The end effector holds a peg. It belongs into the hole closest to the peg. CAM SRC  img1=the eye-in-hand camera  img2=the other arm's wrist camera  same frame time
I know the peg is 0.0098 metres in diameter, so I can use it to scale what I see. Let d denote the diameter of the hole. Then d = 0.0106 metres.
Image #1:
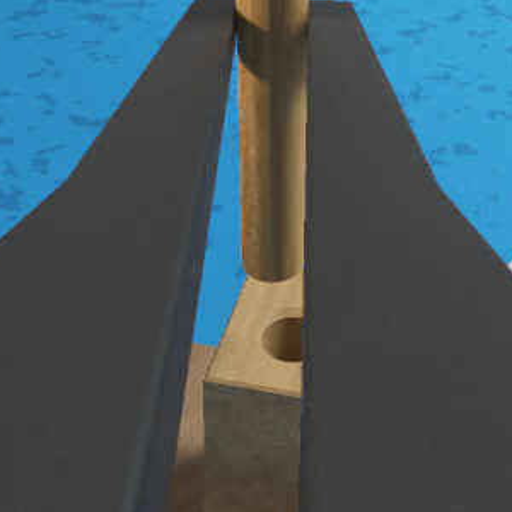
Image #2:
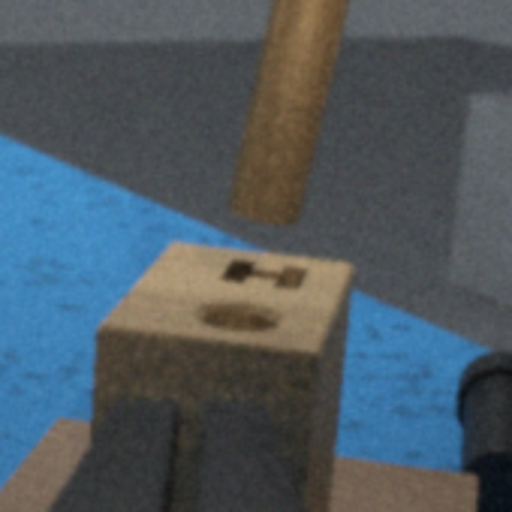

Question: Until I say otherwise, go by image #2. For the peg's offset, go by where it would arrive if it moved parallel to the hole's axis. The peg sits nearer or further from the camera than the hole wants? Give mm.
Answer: Nearer, 3.6 mm.
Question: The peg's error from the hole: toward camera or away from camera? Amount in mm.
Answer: Toward camera, 3.6 mm.
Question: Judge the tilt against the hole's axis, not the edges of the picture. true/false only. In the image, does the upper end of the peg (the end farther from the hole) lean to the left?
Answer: false
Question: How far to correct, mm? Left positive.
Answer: 2.0 mm
